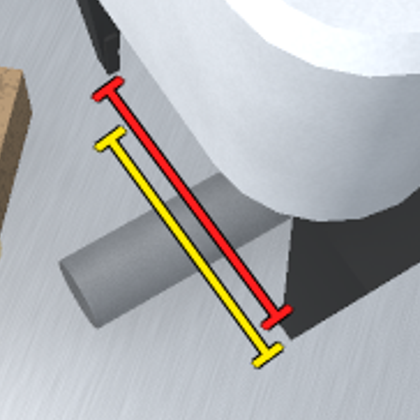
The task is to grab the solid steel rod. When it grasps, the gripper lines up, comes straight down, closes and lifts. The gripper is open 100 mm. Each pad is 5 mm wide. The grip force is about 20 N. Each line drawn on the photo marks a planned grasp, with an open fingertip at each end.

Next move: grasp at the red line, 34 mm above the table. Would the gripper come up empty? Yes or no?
Yes
